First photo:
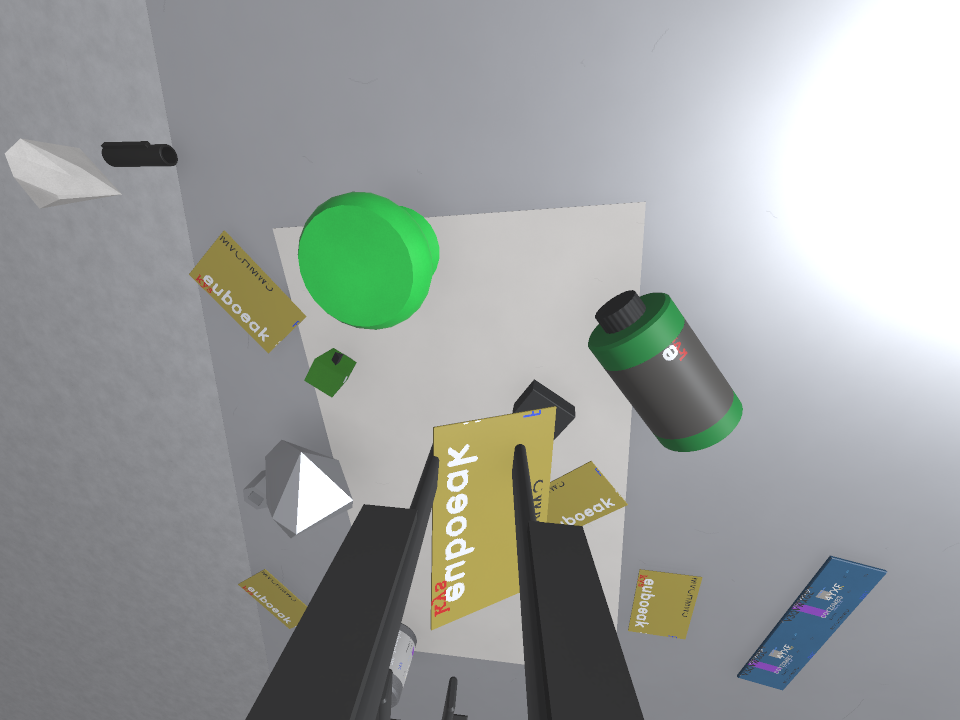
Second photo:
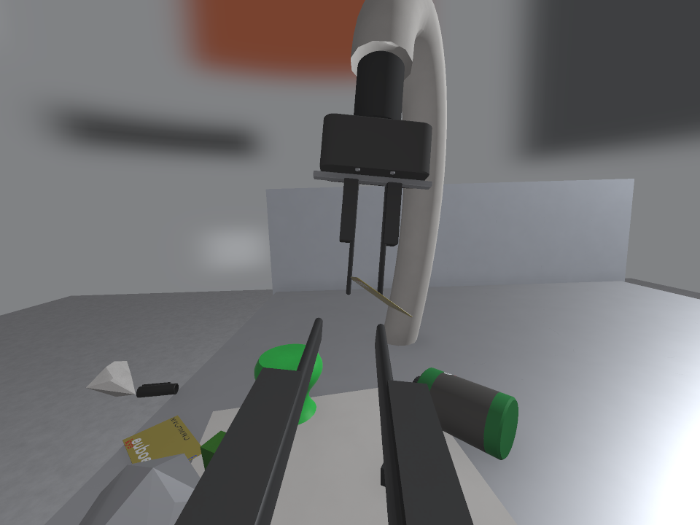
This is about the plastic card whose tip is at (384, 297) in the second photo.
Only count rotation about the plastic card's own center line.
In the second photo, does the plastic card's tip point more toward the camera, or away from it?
toward
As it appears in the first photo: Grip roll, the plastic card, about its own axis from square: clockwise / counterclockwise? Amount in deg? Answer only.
counterclockwise, 31 deg
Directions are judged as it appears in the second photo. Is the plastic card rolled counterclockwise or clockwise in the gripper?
clockwise
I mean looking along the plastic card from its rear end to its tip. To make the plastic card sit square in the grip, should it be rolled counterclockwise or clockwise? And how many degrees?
clockwise, 31 deg
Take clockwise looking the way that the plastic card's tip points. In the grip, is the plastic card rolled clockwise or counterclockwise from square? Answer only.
counterclockwise
